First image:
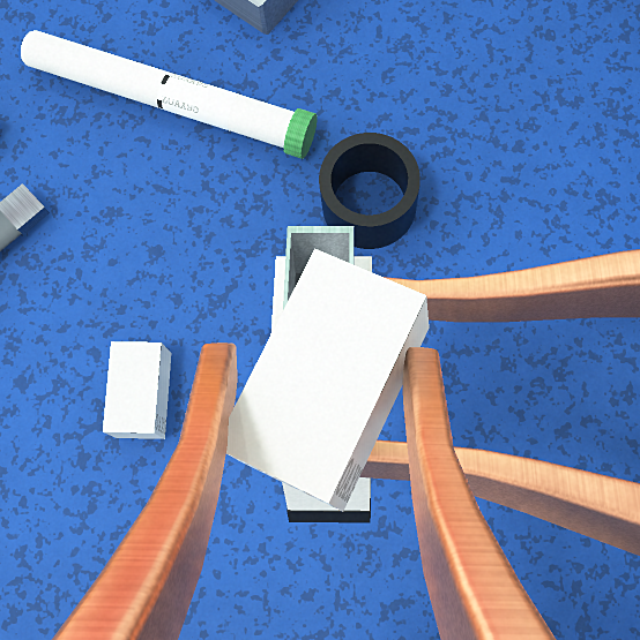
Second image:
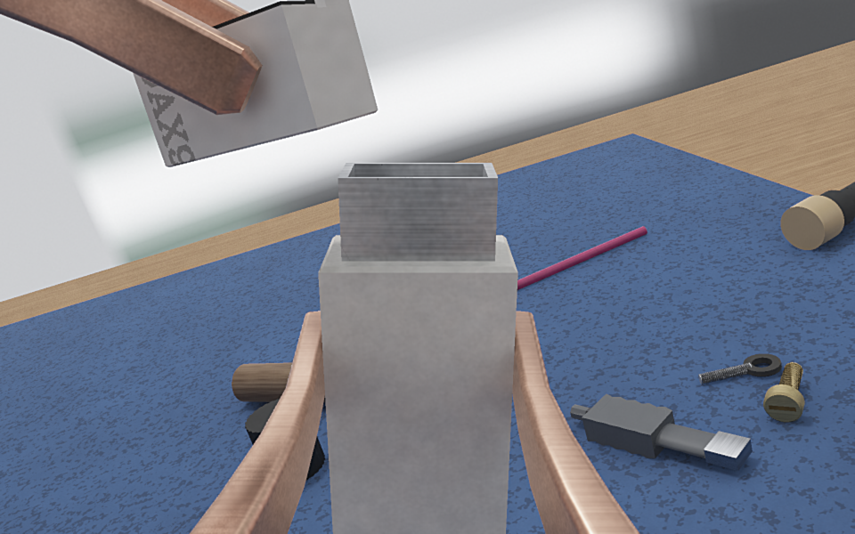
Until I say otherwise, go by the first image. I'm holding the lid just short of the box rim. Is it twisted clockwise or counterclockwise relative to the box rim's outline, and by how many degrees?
Clockwise, 26 degrees.
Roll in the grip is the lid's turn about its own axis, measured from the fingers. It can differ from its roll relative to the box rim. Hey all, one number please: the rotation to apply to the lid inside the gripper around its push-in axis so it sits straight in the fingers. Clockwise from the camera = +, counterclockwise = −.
-25°
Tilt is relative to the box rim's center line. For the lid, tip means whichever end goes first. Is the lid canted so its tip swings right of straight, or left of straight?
Right
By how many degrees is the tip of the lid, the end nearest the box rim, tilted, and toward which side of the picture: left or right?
6° to the right
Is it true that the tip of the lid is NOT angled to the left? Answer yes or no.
yes
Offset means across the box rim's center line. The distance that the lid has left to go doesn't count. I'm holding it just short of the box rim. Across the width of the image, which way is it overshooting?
To the right.
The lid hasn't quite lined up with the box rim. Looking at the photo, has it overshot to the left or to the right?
It has overshot to the right.
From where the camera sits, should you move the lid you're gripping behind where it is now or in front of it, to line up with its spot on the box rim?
Behind
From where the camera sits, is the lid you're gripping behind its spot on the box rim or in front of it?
In front
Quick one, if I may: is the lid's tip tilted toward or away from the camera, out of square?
Away
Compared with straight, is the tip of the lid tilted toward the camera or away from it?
The tip is tilted 14° away from the camera.
